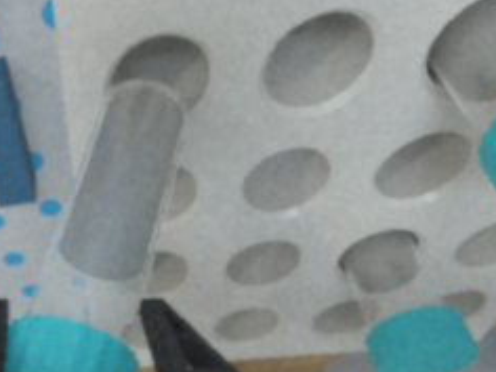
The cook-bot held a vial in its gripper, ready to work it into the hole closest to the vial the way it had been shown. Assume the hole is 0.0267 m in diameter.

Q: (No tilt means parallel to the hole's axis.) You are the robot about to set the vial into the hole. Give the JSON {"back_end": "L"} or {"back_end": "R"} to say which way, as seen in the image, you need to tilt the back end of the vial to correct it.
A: {"back_end": "R"}

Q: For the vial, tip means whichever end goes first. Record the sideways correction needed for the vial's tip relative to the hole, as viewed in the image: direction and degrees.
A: Left, 19.9°

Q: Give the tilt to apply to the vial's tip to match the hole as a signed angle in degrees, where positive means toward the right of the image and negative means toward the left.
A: -19.9°

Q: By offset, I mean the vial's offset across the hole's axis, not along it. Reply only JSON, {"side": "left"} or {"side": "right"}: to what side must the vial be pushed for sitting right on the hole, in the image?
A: {"side": "right"}

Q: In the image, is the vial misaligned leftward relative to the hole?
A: Yes

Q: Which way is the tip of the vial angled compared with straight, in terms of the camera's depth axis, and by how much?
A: Toward the camera, 4.4°

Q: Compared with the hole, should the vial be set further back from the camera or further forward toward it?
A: Further back

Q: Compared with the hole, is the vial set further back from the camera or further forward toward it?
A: Further forward
